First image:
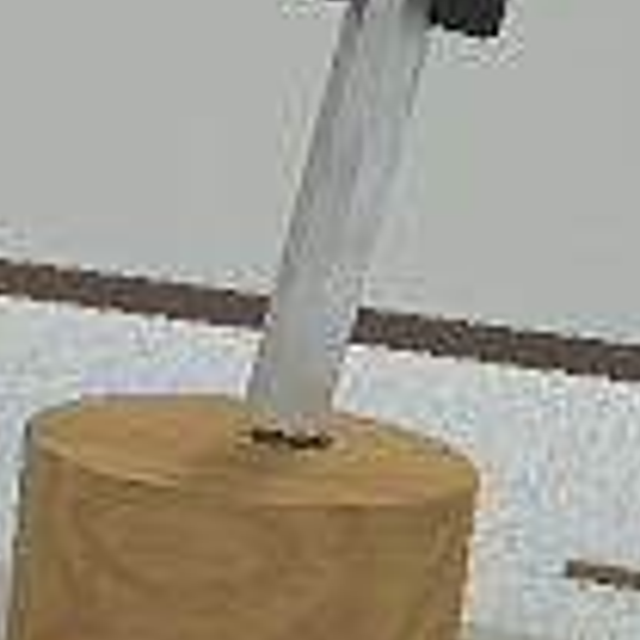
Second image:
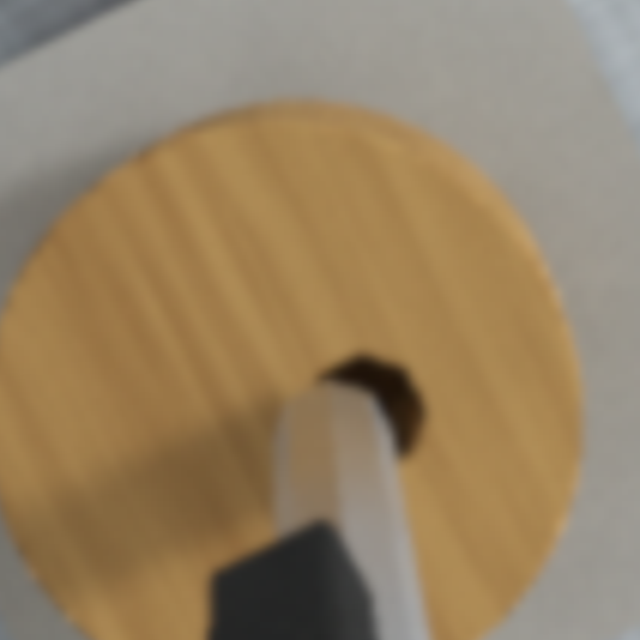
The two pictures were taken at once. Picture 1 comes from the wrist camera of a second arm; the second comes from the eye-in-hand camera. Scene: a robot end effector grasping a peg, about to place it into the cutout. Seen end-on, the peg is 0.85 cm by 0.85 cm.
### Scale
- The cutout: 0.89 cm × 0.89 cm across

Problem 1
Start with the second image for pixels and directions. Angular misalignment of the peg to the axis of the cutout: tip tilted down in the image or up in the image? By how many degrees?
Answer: 7 degrees up
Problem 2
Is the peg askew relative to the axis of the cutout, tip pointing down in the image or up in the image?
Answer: up
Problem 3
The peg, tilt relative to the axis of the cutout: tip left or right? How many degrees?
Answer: 5 degrees left
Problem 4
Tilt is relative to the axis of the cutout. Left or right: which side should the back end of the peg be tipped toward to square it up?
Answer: Left
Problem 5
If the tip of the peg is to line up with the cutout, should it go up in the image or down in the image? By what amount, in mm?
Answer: 1.2 mm up
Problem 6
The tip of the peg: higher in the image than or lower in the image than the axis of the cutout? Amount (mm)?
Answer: 1.2 mm lower
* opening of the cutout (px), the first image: (287, 436)
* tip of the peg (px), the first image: (282, 421)
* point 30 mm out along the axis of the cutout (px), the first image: (319, 158)
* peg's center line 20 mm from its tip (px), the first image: (330, 240)
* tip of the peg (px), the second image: (331, 435)
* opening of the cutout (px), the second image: (365, 414)
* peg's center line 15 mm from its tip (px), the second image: (339, 505)
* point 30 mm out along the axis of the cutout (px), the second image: (351, 511)
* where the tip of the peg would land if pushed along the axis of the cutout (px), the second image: (332, 429)
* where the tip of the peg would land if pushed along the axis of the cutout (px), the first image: (280, 441)
